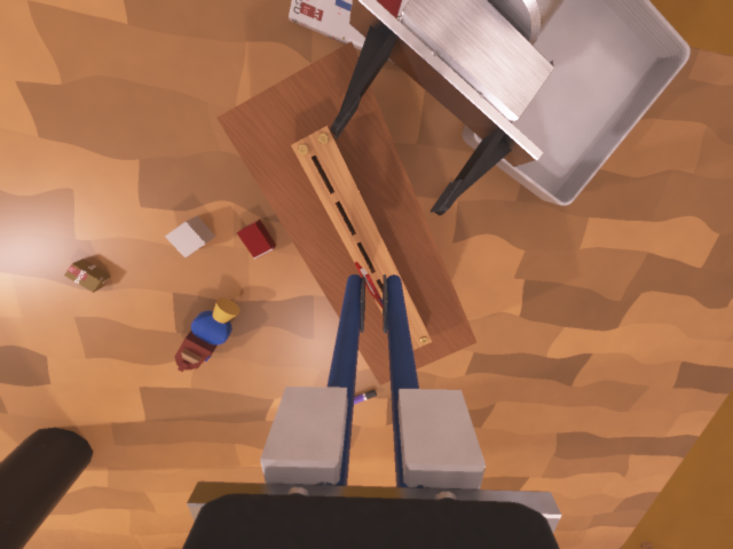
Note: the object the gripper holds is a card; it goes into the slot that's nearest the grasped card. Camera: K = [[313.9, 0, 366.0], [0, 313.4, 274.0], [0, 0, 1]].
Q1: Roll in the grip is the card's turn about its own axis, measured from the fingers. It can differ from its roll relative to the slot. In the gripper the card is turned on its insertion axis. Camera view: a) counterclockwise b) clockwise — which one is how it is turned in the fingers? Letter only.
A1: a
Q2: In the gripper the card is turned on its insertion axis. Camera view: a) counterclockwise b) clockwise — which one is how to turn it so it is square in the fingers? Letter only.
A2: b
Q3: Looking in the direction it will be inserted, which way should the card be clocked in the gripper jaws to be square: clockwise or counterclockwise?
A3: Clockwise
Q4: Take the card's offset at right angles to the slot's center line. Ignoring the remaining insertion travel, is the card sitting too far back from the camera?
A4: Yes.
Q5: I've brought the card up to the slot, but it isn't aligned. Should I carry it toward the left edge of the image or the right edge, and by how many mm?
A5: The right edge, 4.9 mm
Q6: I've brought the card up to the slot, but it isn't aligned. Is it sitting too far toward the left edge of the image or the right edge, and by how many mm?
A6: The left edge, 4.9 mm
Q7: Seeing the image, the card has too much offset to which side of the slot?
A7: The left
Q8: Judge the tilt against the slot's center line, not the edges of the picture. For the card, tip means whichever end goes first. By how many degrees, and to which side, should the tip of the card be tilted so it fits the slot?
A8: 10.8° to the right
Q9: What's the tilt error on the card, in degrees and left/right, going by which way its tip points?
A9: 10.8° left
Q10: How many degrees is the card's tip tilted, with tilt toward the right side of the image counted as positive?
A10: -10.8°
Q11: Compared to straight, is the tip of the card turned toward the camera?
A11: No
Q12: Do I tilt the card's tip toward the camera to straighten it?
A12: Yes.
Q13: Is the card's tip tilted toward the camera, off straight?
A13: No.
